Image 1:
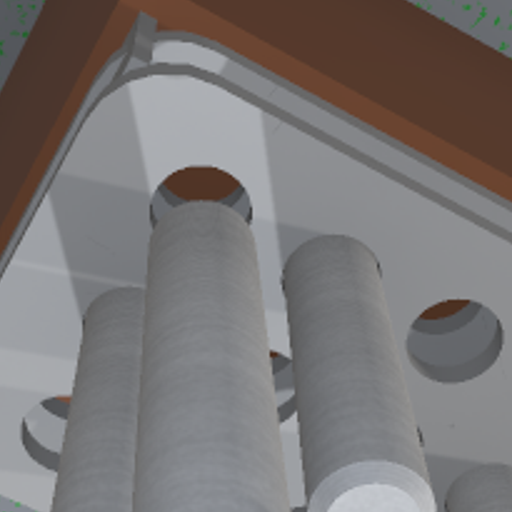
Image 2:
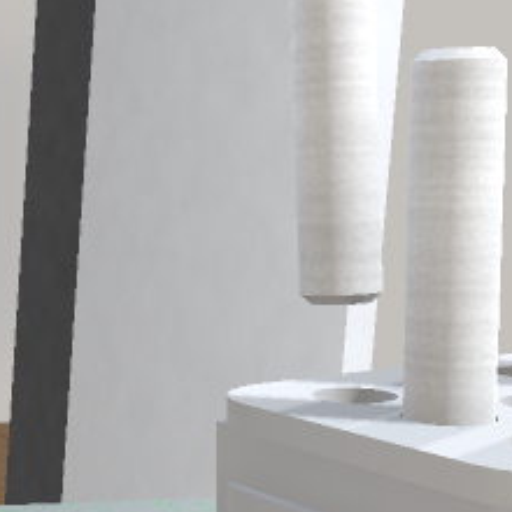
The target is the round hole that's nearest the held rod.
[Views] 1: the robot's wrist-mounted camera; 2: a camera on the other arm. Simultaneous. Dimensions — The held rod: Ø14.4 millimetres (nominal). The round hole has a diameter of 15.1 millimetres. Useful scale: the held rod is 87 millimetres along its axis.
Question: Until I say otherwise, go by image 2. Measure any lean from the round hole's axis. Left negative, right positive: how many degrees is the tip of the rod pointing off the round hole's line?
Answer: 3°
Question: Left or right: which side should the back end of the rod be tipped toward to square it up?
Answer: Right
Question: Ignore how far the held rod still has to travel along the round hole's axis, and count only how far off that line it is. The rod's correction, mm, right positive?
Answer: 2.4 mm
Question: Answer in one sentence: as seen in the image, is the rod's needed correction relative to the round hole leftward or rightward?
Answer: Its needed correction is rightward.
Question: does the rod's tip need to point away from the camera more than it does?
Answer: yes
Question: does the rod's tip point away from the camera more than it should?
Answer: no
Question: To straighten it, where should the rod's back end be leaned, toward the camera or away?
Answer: It should be leaned toward the camera.
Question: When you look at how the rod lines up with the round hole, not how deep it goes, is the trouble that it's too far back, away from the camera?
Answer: Yes
